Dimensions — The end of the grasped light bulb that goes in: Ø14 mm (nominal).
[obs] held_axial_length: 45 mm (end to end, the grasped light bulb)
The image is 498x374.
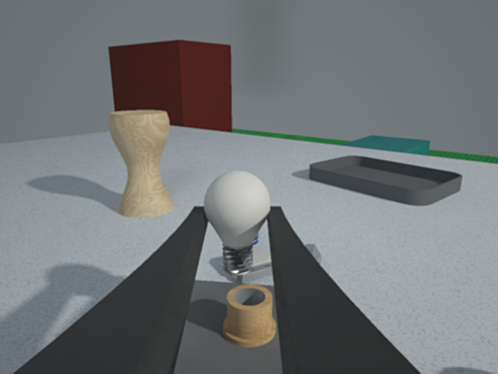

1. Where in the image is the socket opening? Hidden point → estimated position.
x=249, y=296

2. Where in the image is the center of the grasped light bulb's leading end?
x=237, y=268

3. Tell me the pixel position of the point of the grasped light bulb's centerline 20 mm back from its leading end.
x=237, y=227

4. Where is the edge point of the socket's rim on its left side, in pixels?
x=233, y=296

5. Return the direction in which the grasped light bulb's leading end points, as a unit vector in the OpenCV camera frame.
[0.00, 0.96, 0.28]

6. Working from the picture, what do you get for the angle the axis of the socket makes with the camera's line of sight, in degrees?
57

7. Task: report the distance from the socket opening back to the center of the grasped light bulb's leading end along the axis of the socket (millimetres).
13

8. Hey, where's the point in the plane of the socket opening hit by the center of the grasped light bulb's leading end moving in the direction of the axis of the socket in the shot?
x=238, y=293

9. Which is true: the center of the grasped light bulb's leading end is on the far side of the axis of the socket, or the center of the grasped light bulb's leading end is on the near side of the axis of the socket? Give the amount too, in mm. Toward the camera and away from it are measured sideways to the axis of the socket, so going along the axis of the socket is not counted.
2 mm to the far side

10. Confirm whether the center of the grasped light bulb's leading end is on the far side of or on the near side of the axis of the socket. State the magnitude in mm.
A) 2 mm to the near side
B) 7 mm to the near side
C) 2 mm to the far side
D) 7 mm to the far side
C

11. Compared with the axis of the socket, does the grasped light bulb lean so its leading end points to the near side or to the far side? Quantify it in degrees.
0°
